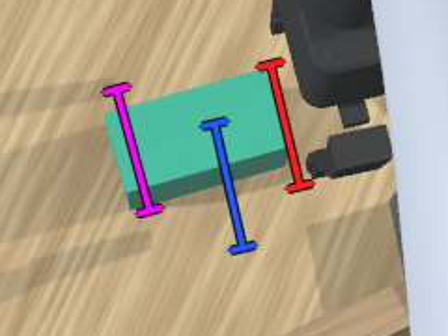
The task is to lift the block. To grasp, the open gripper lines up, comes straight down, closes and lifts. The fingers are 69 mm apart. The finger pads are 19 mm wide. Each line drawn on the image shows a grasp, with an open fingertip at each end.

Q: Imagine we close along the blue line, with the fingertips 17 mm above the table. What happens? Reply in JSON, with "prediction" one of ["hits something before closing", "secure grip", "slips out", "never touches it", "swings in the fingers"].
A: {"prediction": "hits something before closing"}
